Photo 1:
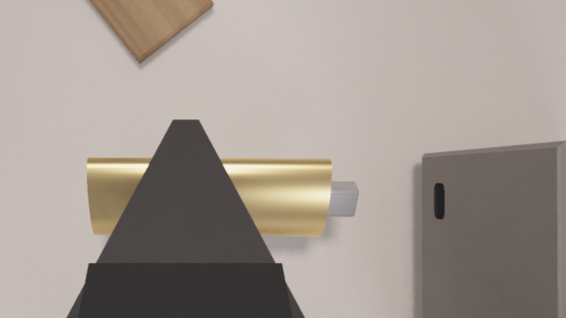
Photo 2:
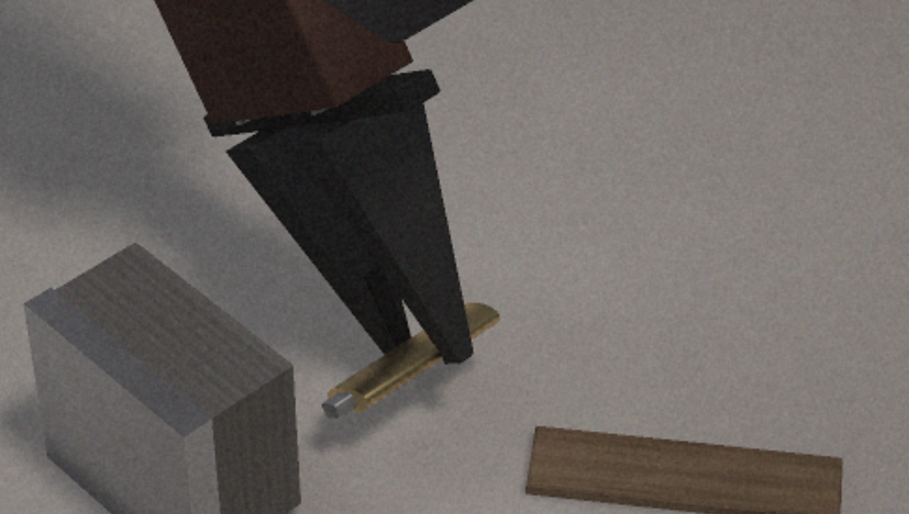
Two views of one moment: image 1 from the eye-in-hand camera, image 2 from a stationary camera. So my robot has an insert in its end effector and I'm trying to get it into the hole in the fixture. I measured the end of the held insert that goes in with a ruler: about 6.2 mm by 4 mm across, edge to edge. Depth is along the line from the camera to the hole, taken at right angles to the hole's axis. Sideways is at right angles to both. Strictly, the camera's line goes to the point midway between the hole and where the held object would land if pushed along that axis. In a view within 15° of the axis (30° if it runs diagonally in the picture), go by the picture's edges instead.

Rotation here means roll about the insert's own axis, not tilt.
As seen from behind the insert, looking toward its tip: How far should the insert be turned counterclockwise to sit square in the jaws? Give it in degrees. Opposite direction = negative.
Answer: -1
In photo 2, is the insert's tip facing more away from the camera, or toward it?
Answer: Toward
